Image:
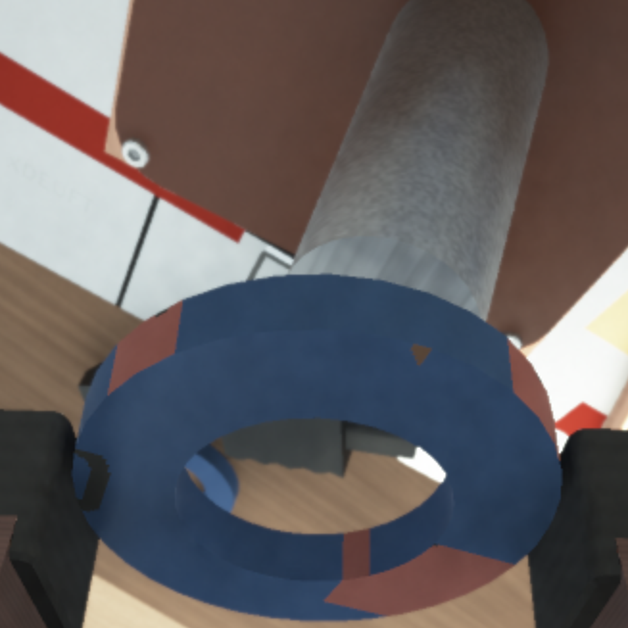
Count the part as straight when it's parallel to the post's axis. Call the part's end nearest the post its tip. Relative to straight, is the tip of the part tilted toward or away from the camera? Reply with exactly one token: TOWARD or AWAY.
AWAY
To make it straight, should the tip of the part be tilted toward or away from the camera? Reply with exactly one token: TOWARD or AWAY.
TOWARD
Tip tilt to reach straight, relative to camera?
3° toward the camera.
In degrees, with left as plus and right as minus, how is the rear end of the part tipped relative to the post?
-13°
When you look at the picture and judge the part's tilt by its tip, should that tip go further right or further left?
The tip should go further right.
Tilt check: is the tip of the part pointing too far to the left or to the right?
left
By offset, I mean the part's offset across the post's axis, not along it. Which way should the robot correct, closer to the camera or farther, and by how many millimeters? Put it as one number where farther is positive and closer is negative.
+9.6 mm
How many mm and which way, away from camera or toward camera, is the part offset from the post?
9.6 mm toward the camera.
